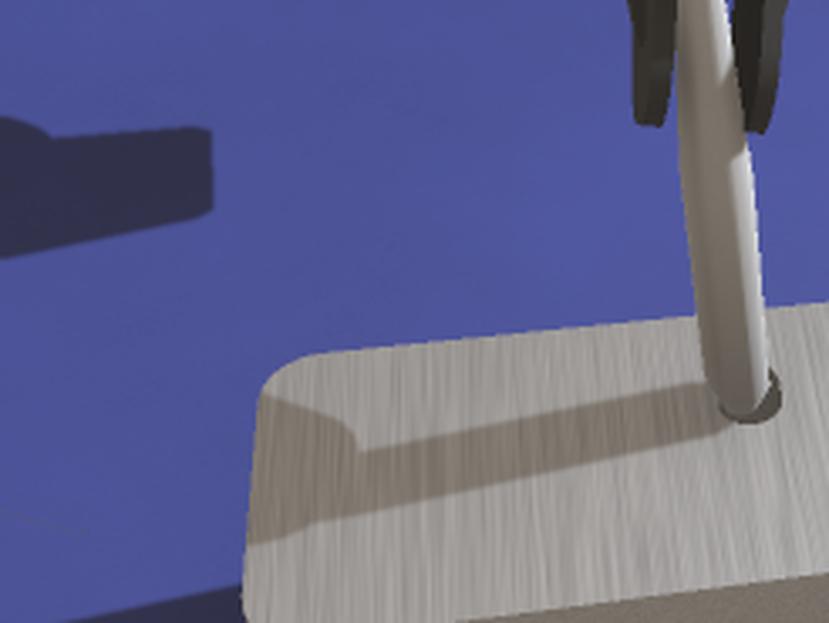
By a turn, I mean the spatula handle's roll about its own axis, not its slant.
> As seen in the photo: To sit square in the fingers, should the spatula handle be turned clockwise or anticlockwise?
Clockwise
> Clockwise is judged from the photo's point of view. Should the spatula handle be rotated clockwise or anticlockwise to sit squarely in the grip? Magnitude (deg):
Clockwise, 21 degrees
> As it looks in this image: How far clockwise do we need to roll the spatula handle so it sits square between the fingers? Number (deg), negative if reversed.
21
